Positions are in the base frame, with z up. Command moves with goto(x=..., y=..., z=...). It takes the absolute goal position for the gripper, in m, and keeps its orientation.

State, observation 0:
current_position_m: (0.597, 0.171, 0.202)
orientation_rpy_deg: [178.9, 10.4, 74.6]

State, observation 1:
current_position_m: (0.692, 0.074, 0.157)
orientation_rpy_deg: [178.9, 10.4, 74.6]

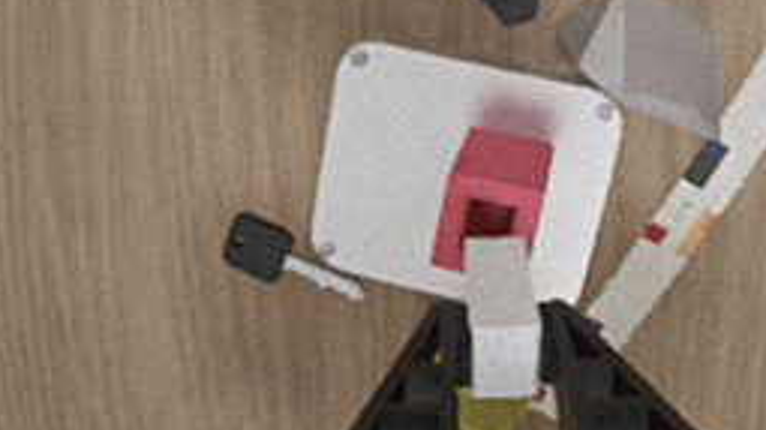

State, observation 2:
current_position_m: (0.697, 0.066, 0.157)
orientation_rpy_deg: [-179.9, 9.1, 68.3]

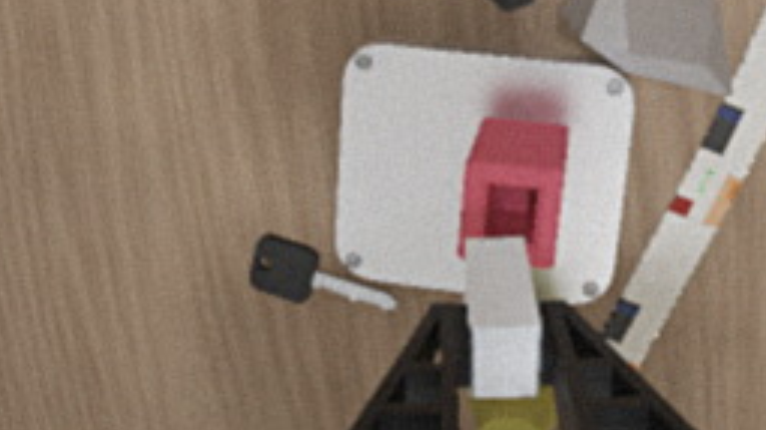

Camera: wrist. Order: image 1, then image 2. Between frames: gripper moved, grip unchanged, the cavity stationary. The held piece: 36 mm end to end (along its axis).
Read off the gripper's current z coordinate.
0.157 m

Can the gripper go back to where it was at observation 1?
goto(x=0.692, y=0.074, z=0.157)
